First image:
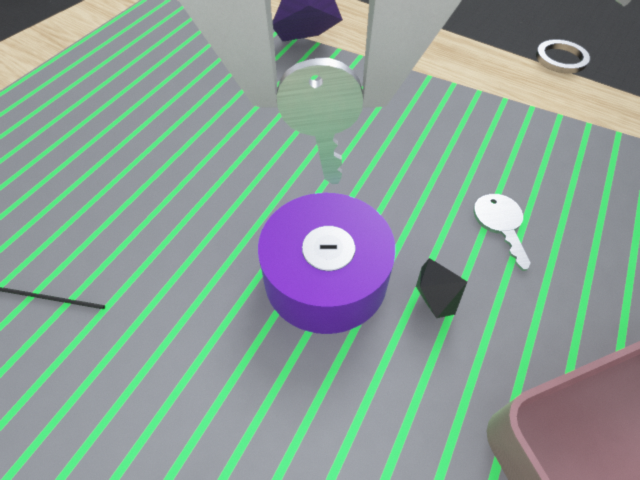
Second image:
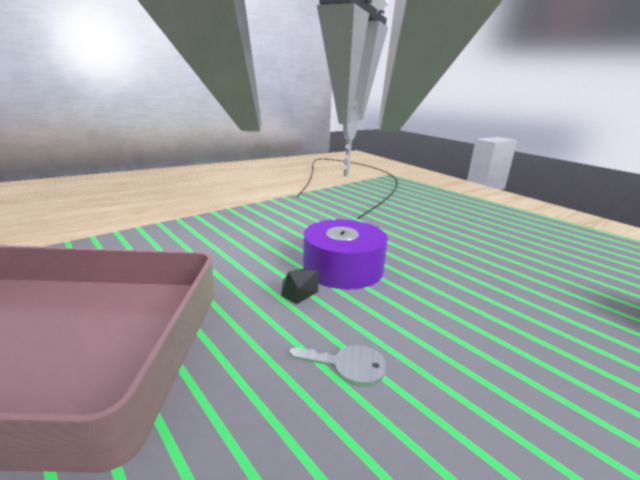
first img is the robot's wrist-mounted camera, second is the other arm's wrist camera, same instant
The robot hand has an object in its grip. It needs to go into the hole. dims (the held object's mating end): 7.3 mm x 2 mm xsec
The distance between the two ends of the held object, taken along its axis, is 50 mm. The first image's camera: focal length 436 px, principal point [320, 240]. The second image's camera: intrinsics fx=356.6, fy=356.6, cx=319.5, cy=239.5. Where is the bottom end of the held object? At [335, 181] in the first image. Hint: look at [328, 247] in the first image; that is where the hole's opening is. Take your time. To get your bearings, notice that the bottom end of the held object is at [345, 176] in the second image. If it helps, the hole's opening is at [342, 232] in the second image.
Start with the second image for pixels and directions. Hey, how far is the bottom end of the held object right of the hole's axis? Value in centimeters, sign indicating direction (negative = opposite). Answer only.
-0.1
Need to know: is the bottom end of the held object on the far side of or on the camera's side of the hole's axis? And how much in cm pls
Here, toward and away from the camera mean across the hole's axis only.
camera's side, 0.2 cm
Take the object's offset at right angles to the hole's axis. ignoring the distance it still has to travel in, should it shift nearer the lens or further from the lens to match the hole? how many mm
further from the lens, 2 mm
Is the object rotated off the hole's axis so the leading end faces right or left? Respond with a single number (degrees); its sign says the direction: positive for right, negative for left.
-1.5
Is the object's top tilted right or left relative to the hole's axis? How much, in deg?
right, 1.5°
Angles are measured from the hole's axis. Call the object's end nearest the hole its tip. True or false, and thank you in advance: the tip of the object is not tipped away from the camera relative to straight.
True
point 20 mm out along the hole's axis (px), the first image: [329, 219]
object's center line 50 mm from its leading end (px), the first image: [312, 62]
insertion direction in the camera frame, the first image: [0.00, 0.58, 0.82]
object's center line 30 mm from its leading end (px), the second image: [349, 131]
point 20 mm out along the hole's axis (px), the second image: [344, 207]
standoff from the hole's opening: 4.3 cm
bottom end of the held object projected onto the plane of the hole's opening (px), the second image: [341, 233]
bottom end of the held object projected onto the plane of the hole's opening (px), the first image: [332, 247]
